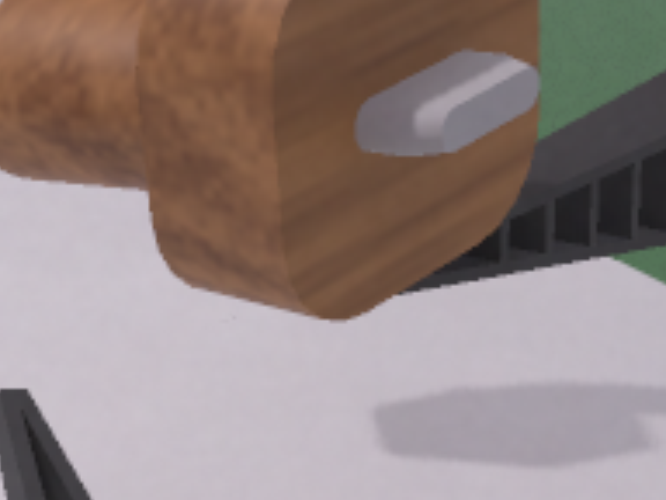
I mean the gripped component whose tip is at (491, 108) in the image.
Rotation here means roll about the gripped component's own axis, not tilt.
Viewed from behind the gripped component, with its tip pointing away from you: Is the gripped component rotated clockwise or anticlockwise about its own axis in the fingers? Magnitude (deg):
Clockwise, 3.4 degrees

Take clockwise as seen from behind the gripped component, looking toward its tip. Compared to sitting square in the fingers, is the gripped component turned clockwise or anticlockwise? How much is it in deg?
Clockwise, 3.4 degrees

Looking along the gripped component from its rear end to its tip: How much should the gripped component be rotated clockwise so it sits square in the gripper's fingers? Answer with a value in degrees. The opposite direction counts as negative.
-3.4
